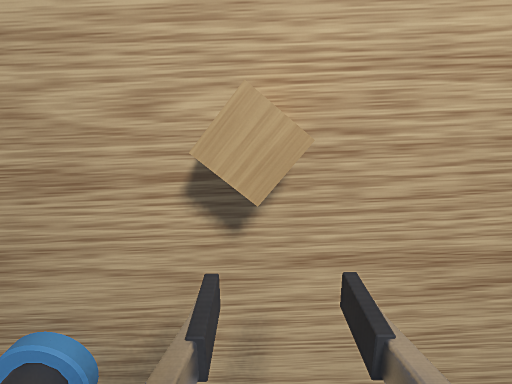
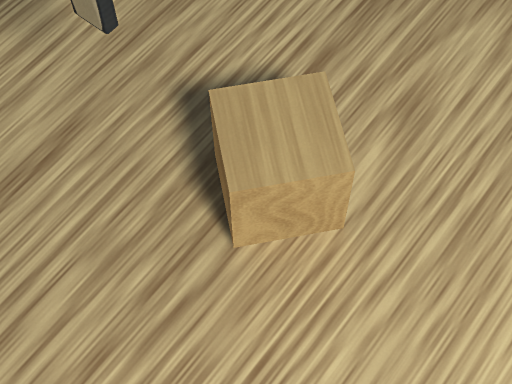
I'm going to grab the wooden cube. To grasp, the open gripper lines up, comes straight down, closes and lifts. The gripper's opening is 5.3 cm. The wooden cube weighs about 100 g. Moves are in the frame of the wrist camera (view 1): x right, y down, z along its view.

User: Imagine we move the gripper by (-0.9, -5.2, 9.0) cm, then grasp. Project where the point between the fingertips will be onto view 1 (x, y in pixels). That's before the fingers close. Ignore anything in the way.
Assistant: (258, 179)

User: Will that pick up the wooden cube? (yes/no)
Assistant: no
